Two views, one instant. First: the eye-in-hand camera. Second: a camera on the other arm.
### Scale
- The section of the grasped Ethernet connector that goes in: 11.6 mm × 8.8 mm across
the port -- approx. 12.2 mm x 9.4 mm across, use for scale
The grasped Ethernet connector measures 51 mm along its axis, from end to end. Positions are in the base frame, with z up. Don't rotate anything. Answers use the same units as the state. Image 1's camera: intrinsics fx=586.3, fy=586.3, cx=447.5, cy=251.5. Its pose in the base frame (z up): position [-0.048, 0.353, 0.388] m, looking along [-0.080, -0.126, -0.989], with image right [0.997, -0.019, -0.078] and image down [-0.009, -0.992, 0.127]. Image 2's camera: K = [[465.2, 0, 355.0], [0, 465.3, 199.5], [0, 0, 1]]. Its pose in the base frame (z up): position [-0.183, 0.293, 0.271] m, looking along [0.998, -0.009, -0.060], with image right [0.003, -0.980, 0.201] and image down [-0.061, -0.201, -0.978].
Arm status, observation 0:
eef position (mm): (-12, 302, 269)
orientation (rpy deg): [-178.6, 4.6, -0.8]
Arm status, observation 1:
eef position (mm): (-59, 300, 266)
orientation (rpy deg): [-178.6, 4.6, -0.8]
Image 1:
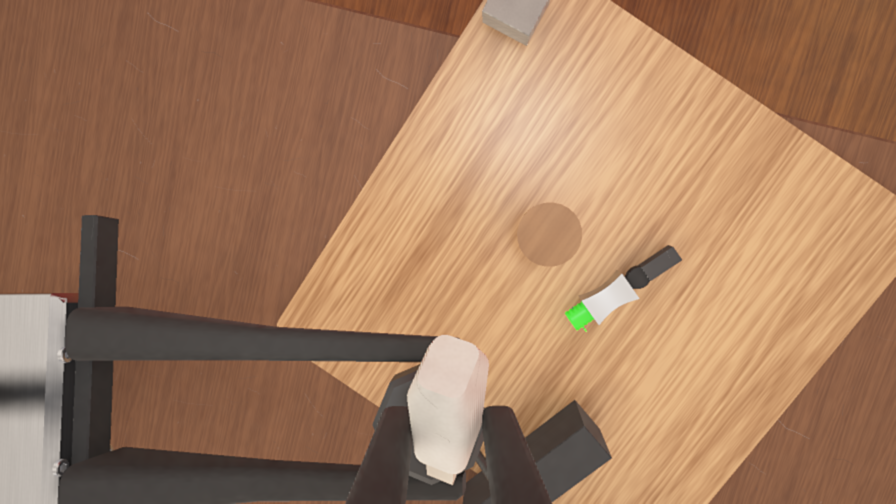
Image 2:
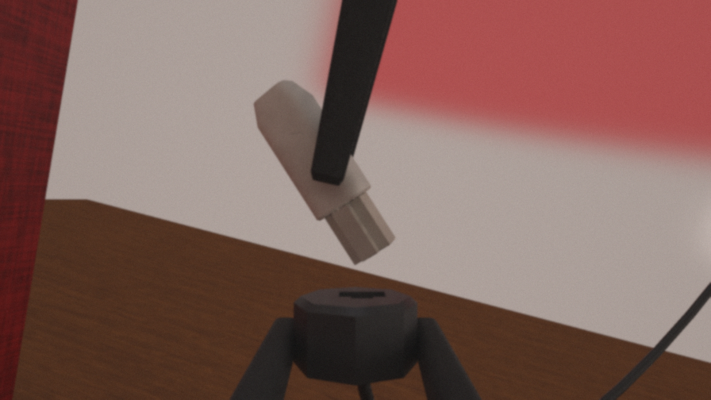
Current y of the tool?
300 mm
